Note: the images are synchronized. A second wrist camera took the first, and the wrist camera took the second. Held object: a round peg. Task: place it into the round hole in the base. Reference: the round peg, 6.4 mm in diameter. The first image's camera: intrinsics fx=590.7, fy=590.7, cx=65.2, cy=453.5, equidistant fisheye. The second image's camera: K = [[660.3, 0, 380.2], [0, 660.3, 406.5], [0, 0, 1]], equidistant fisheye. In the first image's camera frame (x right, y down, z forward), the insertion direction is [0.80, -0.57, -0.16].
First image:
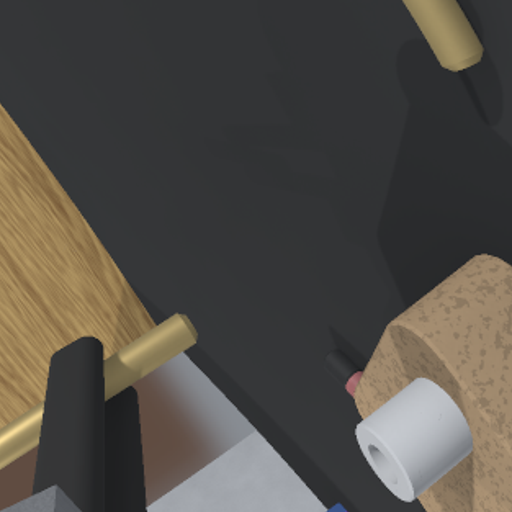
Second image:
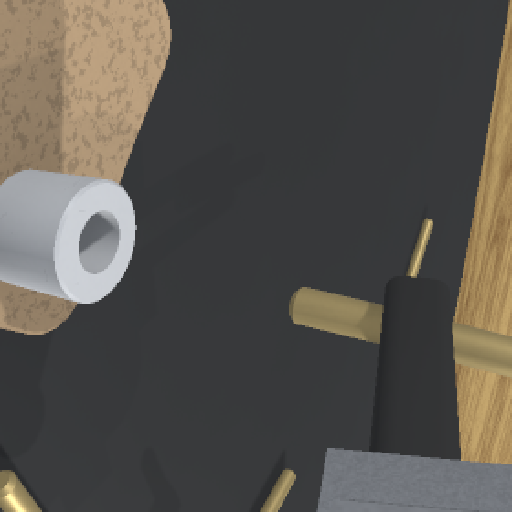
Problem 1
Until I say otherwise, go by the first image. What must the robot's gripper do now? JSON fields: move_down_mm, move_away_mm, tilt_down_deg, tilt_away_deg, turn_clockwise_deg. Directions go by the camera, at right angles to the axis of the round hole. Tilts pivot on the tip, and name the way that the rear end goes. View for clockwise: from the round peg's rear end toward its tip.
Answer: {"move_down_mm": 38.8, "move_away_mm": -10.7, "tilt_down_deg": 3, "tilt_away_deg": -2, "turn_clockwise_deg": 0}
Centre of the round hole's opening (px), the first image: (382, 464)
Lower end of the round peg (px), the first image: (191, 324)
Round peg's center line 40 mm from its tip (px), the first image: (12, 441)
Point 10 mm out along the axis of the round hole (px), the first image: (336, 500)
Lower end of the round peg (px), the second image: (293, 303)
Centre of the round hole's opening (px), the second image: (99, 242)
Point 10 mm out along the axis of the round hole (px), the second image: (164, 256)
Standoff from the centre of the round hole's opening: 11 mm
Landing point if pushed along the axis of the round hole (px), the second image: (235, 289)
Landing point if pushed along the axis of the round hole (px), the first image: (240, 290)
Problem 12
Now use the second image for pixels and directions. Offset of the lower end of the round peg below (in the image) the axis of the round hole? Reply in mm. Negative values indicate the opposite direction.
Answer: 2
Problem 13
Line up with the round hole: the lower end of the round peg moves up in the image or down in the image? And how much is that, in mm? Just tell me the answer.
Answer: Up, 2 mm
